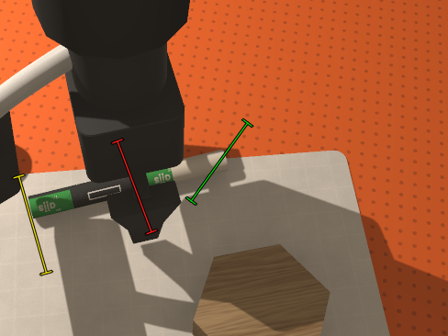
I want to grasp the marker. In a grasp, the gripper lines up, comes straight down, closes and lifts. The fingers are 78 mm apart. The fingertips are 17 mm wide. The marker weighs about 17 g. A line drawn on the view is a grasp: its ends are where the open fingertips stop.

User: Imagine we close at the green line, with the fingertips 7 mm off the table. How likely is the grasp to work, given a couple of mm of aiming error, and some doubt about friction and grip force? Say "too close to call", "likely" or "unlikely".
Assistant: unlikely
